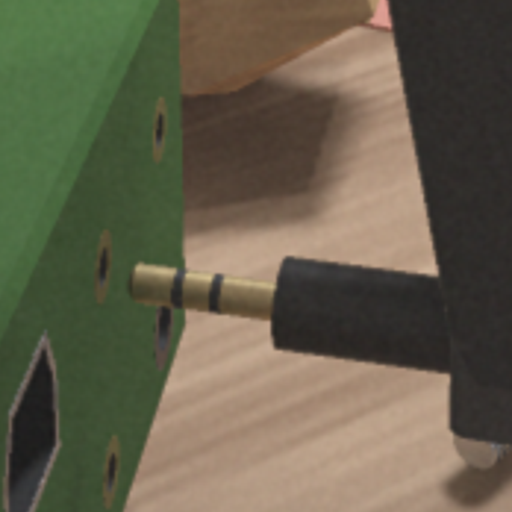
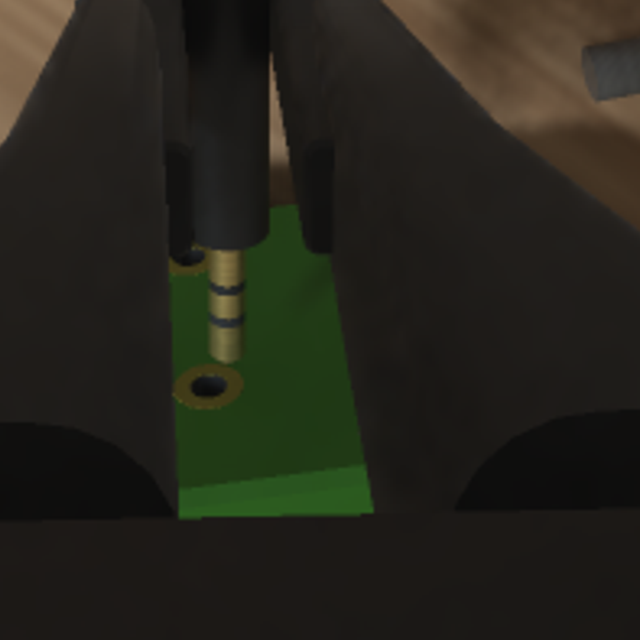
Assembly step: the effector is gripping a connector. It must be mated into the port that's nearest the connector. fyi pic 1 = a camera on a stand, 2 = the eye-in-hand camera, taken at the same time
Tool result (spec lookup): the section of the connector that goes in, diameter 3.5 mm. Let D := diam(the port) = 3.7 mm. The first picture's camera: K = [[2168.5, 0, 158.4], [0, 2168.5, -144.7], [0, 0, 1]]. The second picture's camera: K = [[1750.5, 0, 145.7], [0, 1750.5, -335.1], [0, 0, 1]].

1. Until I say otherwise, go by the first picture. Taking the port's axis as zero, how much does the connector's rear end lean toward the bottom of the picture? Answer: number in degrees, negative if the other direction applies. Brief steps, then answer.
Tip at (132, 282)
20 mm back along its center line: (348, 311)
If it were straight, that would be at (351, 302)
The difference has a component of 9.8 px toward the bottom of the picture
At about 11.5 px/mm, that's 9.8 / 11.5 = 0.9 mm
Its rear end leans asin(0.9 / 20) = 3° that way, so its tip points toward the top of the picture
Answer: +3

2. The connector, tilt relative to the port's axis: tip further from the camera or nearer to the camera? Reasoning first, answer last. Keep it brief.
If it were straight, the connector would be seen about 79° from end-on
It's seen about 74° from end-on
Its rear end leans 79 - 74 = 5° nearer to the camera, so its tip points further from the camera
Answer: further

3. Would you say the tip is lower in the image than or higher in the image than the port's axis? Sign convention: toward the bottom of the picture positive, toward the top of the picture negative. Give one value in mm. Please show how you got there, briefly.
Tip at (132, 282), port at (103, 266)
Gap along the axis ≈ 3.2 mm
Pushed straight in, it lands at (97, 279)
Its miss has a component of 12.5 px toward the bottom of the picture
Scale that way ≈ 11.12 px/mm
Offset = 12.5 / 11.12 = 1.1 mm
Answer: +1.1

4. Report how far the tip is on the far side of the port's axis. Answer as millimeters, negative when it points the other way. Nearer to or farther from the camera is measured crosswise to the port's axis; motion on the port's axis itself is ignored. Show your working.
The first picture: tip at (132, 282), port at (103, 266)
The second picture: tip at (227, 355), port at (208, 386)
Let g be the gap along the axis, d the offset away from the first picture's camera, and s the offset downward in the first picture
s ≈ 1.1 mm
In the first picture it looks 2.8 mm out along the axis: 0.98 g + 0.21 d = 2.8
In the second picture it looks 2.2 mm across the axis (right is positive): -0.85 d + 0.53 s = 2.2
Solving: g = 3.3 mm, d = -1.9 mm
Answer: -1.9

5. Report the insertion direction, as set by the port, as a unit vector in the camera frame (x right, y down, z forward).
[-0.98, -0.05, 0.19]

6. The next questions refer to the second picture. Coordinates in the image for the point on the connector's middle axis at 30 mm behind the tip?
(225, 74)

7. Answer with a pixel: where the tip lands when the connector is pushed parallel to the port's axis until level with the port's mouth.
(230, 384)
